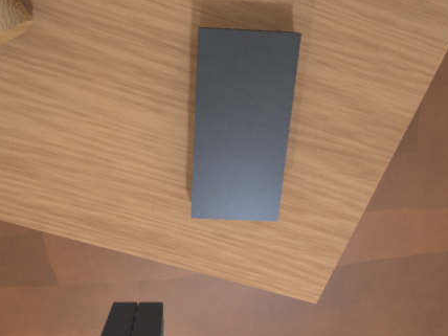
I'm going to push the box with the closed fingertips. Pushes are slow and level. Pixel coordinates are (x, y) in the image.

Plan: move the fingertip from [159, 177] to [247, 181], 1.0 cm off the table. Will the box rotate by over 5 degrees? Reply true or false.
true

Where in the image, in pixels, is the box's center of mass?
[240, 129]

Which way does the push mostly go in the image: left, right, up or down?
right
